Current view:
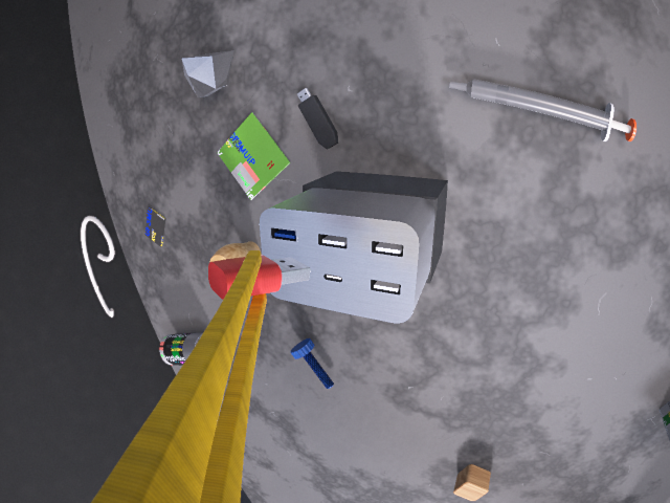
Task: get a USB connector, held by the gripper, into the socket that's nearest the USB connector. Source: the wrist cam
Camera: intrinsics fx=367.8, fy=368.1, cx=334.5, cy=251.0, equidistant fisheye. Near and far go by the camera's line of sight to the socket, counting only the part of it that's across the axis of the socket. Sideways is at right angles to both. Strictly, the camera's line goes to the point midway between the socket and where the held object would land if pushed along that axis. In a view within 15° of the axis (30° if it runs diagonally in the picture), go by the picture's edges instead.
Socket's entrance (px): (332, 241)
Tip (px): (300, 268)
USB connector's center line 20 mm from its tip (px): (248, 275)
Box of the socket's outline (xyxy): [318, 233, 346, 249]
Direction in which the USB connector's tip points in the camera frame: [0.76, -0.10, 0.64]
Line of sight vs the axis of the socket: 31°
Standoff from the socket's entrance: 24.3 mm
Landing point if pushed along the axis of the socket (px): (328, 244)
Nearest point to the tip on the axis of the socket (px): (304, 264)
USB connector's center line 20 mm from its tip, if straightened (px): (269, 293)
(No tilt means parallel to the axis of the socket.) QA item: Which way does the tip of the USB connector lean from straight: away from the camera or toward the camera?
The tip leans 14° toward the camera.
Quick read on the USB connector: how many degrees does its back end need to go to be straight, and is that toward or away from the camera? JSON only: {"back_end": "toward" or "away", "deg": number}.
{"back_end": "toward", "deg": 14}
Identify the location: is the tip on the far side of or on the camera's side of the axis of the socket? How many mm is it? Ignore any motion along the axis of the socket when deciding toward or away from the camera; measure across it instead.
2.2 mm to the far side
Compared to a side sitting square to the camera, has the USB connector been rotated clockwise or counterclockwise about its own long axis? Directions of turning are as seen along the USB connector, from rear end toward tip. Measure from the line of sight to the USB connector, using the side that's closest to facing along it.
Clockwise
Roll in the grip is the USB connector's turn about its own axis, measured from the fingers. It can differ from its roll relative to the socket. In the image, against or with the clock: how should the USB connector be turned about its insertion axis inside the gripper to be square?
with the clock
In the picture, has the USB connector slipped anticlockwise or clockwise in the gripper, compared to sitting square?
anticlockwise
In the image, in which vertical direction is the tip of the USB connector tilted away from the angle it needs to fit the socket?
Down
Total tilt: 29°
